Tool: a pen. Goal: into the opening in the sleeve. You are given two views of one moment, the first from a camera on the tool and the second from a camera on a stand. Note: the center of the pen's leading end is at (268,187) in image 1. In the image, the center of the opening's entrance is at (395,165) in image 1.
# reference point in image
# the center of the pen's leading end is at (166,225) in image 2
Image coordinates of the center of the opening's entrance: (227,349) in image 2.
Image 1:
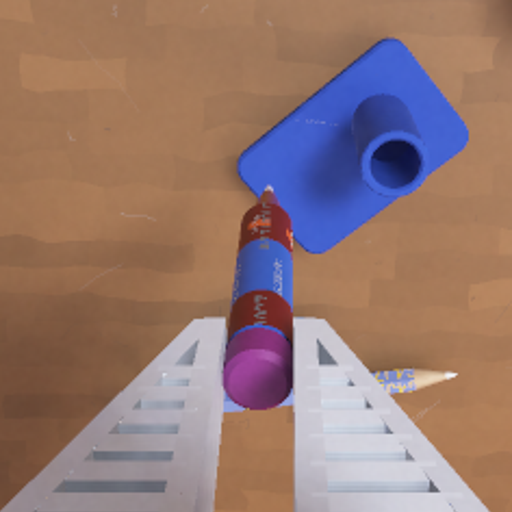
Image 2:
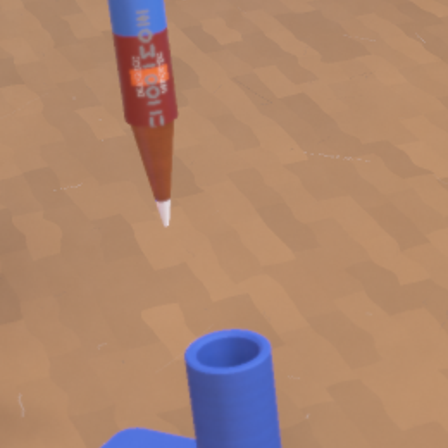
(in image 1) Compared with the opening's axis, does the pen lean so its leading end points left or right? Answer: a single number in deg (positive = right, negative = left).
0
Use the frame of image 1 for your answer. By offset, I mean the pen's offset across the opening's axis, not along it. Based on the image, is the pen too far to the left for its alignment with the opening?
Yes
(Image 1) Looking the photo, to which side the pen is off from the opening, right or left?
Left
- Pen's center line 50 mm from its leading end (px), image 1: (263,279)
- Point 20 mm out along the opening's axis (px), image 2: (216,260)
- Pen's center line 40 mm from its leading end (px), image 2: (141,43)
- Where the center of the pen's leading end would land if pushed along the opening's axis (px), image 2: (174,287)
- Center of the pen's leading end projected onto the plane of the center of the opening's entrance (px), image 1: (270,167)
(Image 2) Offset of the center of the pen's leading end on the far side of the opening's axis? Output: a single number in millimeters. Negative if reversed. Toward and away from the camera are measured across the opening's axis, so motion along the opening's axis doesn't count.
29.6
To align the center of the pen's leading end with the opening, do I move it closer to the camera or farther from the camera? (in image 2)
Closer
